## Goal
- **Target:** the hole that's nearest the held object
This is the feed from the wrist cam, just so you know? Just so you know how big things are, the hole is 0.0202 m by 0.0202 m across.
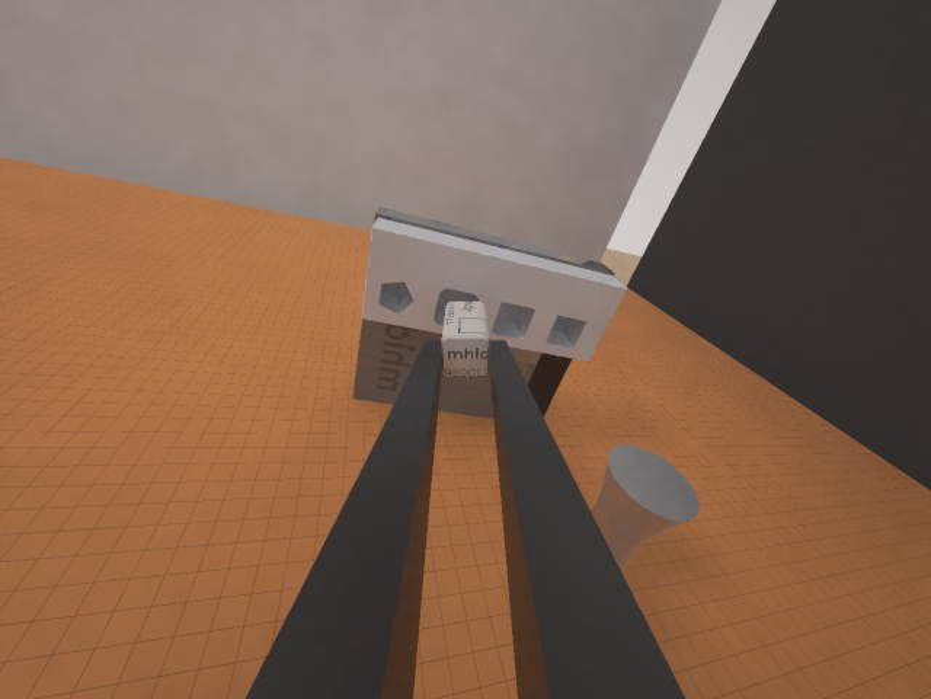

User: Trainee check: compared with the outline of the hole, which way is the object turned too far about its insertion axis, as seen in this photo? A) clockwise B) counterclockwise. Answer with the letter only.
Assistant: B
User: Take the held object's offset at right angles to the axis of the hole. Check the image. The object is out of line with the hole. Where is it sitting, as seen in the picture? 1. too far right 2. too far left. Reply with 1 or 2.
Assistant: 1
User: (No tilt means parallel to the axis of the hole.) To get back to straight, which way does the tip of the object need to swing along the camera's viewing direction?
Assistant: Toward the camera
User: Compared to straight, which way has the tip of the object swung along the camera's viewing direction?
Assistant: Away from the camera
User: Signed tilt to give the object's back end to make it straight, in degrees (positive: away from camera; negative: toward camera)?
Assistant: +3°
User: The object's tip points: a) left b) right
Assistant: b
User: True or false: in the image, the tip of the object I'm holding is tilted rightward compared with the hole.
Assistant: True
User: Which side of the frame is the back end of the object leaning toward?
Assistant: Left
